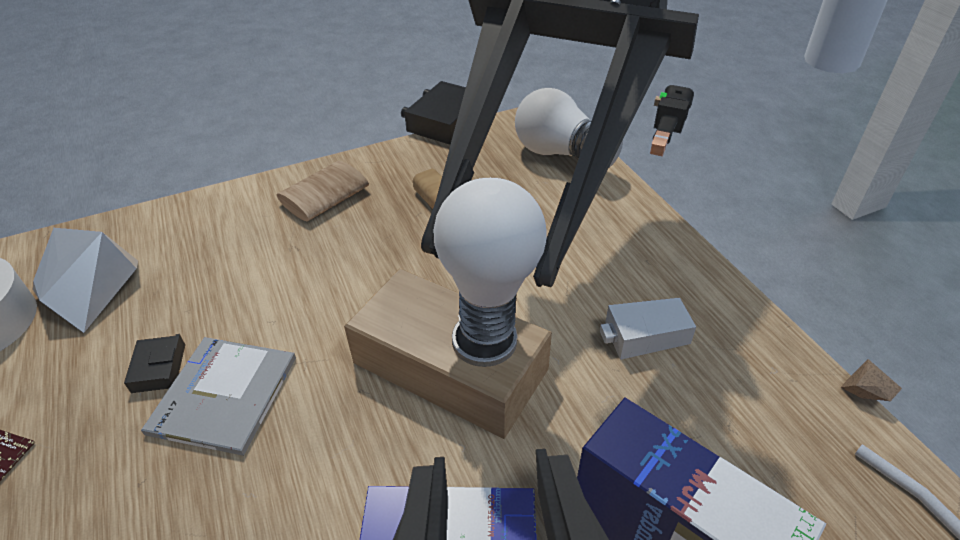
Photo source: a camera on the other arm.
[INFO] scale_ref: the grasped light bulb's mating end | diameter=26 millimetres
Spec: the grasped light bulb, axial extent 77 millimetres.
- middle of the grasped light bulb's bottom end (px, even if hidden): (486, 324)
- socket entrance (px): (484, 334)
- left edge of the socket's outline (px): (455, 335)
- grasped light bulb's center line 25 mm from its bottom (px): (488, 286)
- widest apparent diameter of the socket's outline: 58 px
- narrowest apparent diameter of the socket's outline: 45 px
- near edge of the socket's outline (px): (484, 358)
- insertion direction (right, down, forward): [0.02, 0.72, 0.70]
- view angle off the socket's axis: 39.9°
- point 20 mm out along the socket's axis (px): (483, 305)
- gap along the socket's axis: 3.0 mm
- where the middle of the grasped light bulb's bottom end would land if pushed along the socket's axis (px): (486, 329)
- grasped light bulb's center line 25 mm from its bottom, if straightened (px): (486, 286)
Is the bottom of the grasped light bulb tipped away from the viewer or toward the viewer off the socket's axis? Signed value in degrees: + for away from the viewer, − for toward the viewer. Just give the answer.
-0.6
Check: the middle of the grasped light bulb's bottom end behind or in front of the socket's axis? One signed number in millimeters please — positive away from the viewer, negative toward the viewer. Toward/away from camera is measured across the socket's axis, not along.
3.4
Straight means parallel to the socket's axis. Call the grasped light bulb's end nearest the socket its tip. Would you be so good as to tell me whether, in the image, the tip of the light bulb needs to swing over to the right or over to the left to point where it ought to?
It needs to swing 2.0° over to the right.
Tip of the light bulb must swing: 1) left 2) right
2
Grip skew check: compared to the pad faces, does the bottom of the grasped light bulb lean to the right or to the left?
left
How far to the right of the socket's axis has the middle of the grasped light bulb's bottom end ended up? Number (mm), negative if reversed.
1.1
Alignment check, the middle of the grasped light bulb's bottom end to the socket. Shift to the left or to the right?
left
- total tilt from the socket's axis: 2.1°
